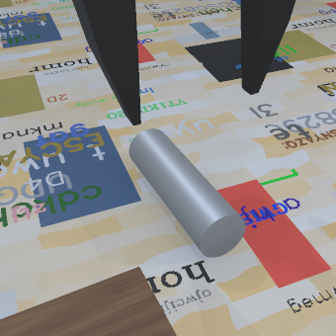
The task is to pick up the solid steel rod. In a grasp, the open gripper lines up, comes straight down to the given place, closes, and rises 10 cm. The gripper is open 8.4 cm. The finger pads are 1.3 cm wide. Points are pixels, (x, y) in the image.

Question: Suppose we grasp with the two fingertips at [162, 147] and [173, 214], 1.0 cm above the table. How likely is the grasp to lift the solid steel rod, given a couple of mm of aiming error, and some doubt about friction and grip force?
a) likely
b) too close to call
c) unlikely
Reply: c
